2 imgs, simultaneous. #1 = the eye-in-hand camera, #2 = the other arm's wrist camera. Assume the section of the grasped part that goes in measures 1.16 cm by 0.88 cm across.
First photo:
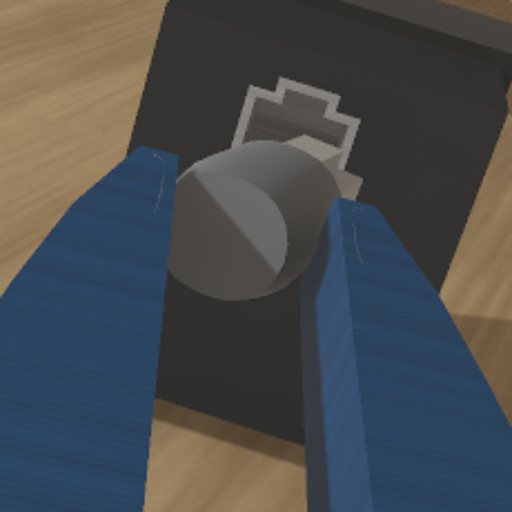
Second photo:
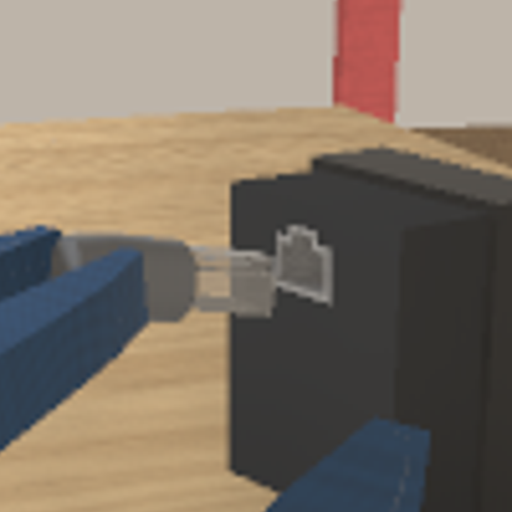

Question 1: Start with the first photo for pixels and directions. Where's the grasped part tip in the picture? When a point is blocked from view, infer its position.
[308, 185]
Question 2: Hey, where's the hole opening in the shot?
[294, 136]
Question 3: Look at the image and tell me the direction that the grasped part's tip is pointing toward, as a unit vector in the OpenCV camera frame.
[0.28, -0.09, 0.96]
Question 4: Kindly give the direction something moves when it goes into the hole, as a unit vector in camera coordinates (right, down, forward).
[0.14, -0.33, 0.94]
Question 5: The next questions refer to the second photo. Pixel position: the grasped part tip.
[259, 287]
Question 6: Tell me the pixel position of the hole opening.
[302, 267]
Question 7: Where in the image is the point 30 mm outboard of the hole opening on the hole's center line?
[159, 294]
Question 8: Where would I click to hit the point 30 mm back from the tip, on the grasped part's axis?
[93, 274]
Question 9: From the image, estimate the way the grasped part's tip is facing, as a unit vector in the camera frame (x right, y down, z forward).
[0.78, 0.04, 0.62]
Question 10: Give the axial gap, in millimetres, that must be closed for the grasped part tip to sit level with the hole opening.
12.0 mm
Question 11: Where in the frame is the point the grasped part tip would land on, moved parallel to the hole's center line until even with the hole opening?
[314, 277]
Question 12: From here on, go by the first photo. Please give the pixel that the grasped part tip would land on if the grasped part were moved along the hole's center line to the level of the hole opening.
[316, 150]
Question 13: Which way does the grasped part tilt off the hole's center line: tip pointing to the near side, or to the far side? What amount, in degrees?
far side, 11°
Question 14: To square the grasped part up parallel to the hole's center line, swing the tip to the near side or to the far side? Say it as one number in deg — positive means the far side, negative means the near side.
-11
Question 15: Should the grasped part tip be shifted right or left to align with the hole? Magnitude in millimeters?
left, 3.2 mm
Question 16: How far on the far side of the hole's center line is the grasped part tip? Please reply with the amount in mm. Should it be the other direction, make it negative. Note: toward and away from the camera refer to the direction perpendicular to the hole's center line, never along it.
1.1
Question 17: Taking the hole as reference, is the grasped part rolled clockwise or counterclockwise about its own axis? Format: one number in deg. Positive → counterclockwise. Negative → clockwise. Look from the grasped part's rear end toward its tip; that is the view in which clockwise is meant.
-2
